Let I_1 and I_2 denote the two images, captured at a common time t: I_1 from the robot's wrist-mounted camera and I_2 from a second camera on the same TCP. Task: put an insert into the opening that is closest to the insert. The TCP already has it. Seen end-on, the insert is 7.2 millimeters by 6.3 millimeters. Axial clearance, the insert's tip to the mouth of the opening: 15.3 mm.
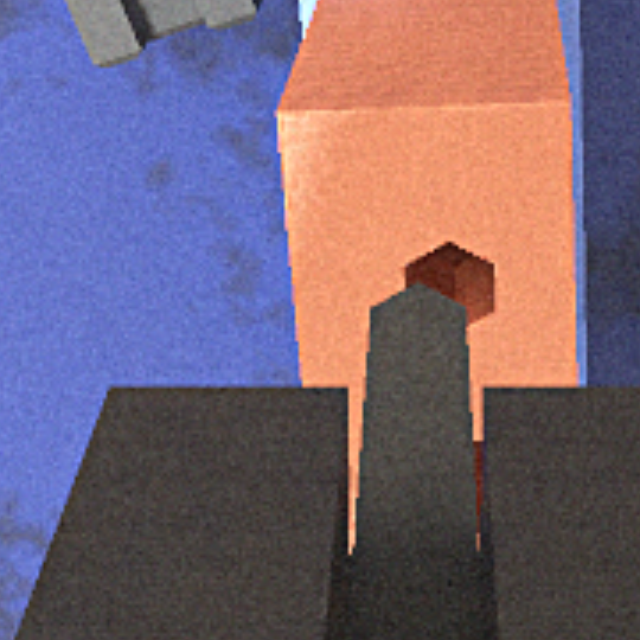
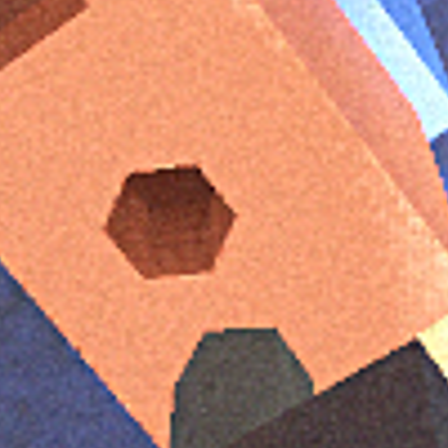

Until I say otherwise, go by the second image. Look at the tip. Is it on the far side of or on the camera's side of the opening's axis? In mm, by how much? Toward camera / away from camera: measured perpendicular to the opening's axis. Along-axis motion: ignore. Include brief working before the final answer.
The second image: tip at (243, 380), opening at (170, 224)
The first image: tip at (418, 329), opening at (450, 290)
Let g be the gap along the axis, d the offset away from the second image's camera, and s the offset to the right in the second image
s ≈ 4.1 mm
In the second image it looks 8.0 mm out along the axis: 0.36 g + 0.93 d - 0.05 s = 8.0
In the first image it looks 2.7 mm out along the axis: 0.45 g - 0.76 d - 0.47 s = 2.7
Solving: g = 15.2 mm, d = 2.9 mm
=> Far side, 2.9 mm
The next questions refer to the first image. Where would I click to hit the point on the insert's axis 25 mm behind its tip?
(416, 560)
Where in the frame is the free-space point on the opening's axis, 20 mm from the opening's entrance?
(443, 430)
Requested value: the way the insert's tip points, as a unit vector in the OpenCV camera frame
[0.00, -0.36, 0.93]
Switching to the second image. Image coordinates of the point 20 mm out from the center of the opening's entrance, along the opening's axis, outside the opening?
(162, 368)
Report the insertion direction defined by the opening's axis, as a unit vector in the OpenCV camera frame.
[-0.03, -0.34, 0.94]
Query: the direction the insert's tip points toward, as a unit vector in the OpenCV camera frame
[0.00, -0.36, 0.93]
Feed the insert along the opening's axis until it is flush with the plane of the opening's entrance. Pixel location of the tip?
(239, 269)
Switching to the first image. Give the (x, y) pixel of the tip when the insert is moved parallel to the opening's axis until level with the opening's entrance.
(426, 233)
